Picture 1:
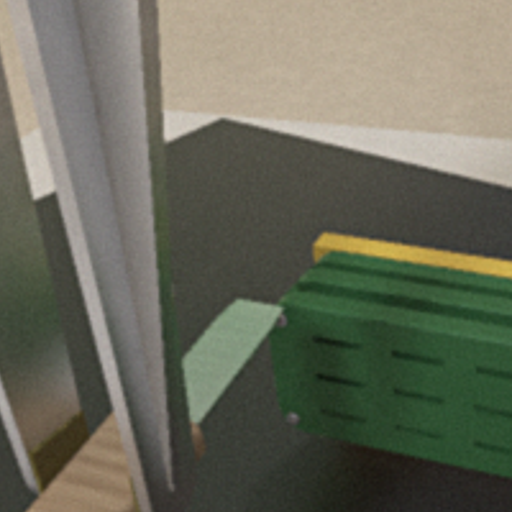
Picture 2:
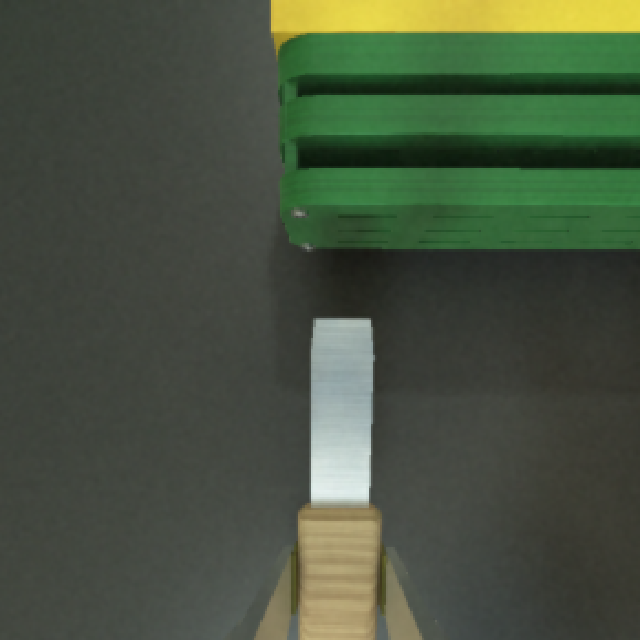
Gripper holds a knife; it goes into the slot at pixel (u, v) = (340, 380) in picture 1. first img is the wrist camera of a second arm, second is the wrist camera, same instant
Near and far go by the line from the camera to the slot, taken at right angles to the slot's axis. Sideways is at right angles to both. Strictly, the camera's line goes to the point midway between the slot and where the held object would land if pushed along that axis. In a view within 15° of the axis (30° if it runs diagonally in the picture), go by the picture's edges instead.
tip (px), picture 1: [260, 304]
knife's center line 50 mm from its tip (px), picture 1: [152, 440]
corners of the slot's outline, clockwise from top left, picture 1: [316, 373], [364, 382], [364, 388], [317, 379]
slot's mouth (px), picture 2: [365, 230]
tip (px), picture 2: [342, 319]
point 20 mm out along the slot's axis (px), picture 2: [363, 305]
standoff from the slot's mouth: 28 mm
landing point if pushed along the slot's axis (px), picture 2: [344, 180]
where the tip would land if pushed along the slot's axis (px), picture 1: [308, 254]
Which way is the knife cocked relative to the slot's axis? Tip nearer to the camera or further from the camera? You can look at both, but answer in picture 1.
nearer
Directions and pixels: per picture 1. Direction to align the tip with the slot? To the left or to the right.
right
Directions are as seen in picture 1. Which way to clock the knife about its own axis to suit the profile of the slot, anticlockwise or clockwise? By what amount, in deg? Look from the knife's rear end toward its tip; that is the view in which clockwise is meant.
0 deg
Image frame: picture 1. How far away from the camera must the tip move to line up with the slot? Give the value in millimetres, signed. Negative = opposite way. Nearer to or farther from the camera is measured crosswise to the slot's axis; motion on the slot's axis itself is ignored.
29
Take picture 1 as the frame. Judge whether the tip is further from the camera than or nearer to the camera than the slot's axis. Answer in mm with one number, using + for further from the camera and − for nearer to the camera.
-29
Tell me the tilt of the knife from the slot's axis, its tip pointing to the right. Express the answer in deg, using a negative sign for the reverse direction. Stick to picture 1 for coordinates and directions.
-3
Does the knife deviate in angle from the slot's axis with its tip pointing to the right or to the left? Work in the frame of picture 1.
left
